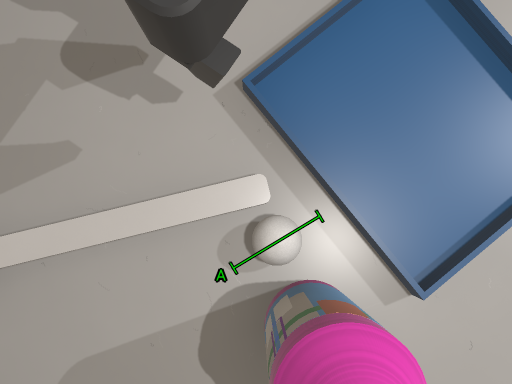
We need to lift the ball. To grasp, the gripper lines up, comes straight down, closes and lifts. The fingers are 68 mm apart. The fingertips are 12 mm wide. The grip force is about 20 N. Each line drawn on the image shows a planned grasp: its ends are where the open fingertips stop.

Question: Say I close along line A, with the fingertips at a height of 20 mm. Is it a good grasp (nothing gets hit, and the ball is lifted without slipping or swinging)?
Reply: Yes.
